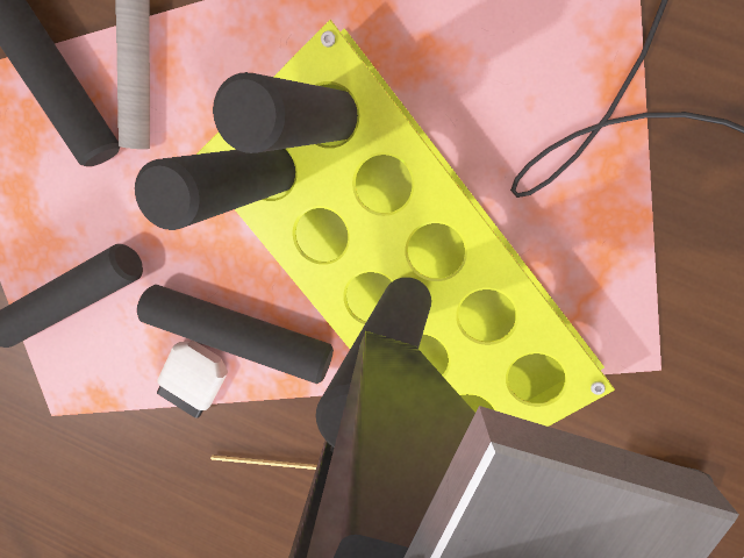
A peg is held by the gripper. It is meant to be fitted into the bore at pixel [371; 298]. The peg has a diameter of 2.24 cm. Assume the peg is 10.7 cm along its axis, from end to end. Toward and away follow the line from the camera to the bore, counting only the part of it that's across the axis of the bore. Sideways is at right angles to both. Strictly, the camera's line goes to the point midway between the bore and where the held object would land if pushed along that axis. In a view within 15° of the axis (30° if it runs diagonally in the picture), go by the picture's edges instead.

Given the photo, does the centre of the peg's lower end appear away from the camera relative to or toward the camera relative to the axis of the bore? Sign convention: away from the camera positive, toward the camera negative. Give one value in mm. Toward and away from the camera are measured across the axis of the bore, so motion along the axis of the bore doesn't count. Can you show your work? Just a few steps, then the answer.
Tip at (407, 299), bore at (371, 298)
Gap along the axis ≈ 2.2 mm
Pushed straight in, it lands at (408, 297)
Its miss has a component of 18.5 px toward the camera
Scale that way ≈ 1.98 px/mm
Offset = 18.5 / 1.98 = 9.3 mm
=> -9.3
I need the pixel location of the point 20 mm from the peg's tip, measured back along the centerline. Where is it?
(401, 313)
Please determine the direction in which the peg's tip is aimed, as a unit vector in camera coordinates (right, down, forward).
[0.20, -0.28, 0.94]
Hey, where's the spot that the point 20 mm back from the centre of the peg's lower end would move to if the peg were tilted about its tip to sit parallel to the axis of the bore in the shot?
(401, 313)
